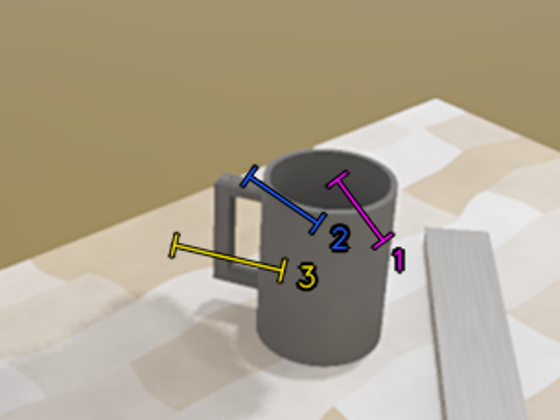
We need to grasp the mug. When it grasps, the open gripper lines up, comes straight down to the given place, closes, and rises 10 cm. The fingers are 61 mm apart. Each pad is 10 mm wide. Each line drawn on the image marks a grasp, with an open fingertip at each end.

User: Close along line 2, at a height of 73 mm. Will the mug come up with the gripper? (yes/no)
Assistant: yes
